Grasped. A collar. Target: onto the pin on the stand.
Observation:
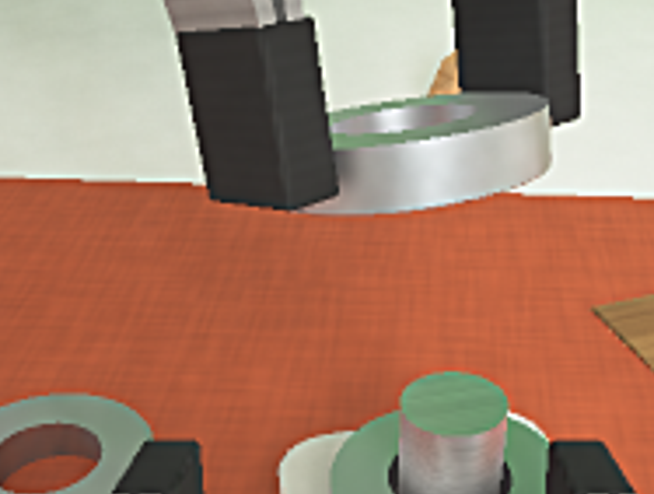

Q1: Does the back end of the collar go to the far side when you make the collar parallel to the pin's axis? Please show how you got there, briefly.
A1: If it were straight, the collar would be seen about 66° from end-on
It's seen about 79° from end-on
Its back end leans 79 - 66 = 13° to the far side, so its bottom points to the near side
Final answer: No
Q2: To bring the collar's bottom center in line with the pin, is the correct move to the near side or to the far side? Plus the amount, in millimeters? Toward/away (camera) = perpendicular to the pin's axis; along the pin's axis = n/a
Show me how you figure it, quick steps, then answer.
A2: Bottom at [409, 178], pin at [454, 403]
Gap along the axis ≈ 36.5 mm
Pushed straight on, it lands at [405, 372]
Its miss has a component of 29.0 px to the far side
Scale that way ≈ 3.33 px/mm
Offset = 29.0 / 3.33 = 8.7 mm
Final answer: Near side, 8.7 mm
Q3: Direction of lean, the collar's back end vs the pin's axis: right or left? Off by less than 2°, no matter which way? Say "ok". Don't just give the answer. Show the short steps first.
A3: Bottom at [409, 178]
10 mm back along its center line: [402, 111]
If it were straight, that would be at [411, 115]
The difference has a component of 9.6 px left
At about 6.64 px/mm, that's 9.6 / 6.64 = 1.4 mm
Its back end leans asin(1.4 / 10) = 8° that way, so its bottom points right
Final answer: Left
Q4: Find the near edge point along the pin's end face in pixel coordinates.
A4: [454, 436]
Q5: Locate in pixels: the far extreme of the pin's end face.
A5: [454, 371]
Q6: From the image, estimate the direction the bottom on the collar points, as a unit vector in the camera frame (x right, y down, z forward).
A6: [0.13, 0.88, 0.46]
